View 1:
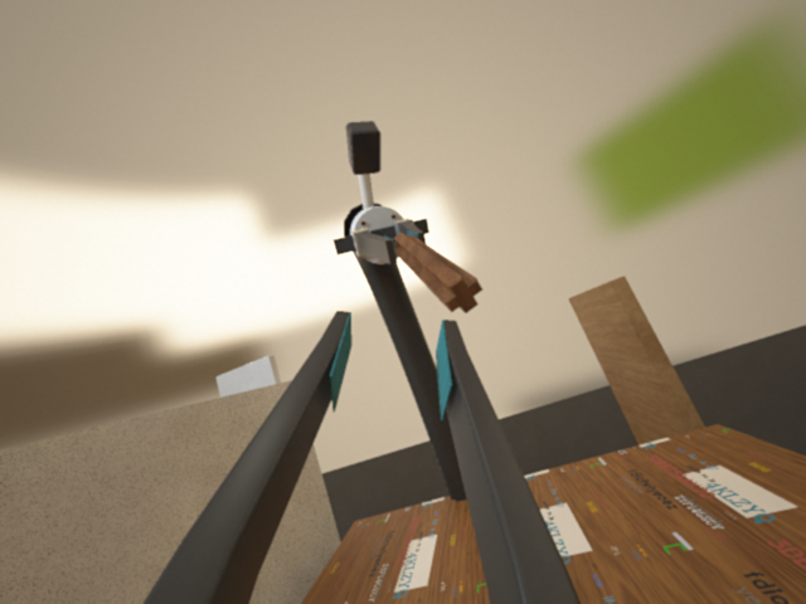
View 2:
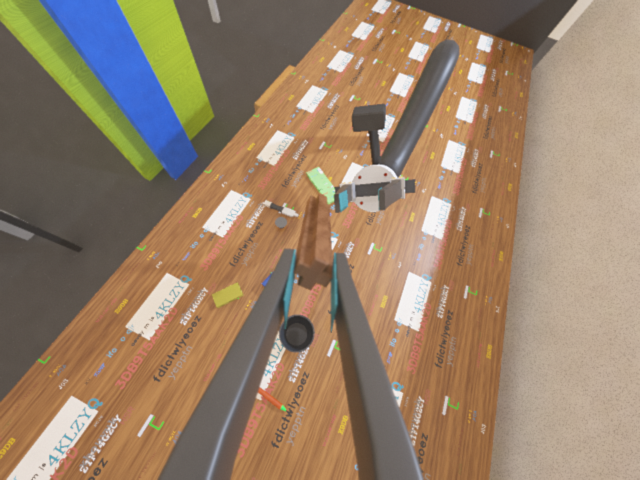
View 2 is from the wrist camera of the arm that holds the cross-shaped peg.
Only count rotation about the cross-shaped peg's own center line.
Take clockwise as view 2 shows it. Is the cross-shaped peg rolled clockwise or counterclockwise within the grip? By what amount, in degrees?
24 degrees clockwise

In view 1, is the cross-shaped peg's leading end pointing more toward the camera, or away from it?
Toward
